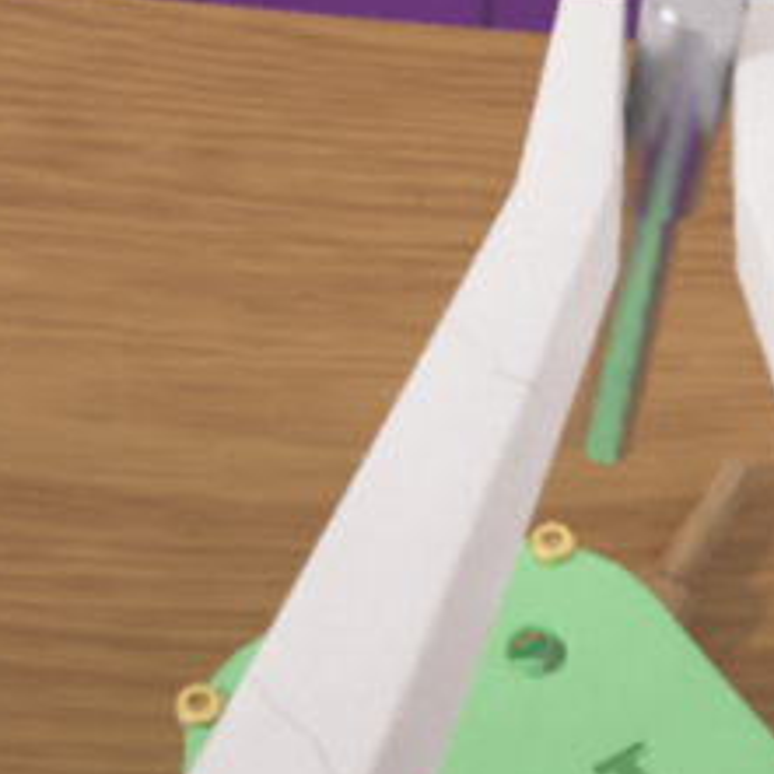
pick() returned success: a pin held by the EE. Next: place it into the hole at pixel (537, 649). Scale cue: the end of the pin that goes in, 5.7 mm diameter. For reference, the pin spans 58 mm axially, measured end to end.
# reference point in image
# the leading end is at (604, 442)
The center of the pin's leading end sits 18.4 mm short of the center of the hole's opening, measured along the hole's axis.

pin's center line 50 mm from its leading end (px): (682, 68)
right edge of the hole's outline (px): (568, 647)
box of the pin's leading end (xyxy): [576, 420, 632, 464]
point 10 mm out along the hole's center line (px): (531, 599)
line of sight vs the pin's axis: 38 degrees
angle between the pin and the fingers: 90 degrees
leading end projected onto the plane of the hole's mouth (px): (609, 543)
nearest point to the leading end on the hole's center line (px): (526, 554)
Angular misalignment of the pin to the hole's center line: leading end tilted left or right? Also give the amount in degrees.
left, 8 degrees
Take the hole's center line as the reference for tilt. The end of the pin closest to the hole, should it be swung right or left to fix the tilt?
It should be swung right.
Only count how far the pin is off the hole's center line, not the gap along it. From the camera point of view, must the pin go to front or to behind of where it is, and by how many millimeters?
To front, 13.1 mm
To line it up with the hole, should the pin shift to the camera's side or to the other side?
the camera's side
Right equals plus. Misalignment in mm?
8.4 mm
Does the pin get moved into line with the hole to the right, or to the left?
left
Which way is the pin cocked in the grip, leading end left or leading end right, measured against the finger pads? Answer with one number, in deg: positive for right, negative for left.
-9
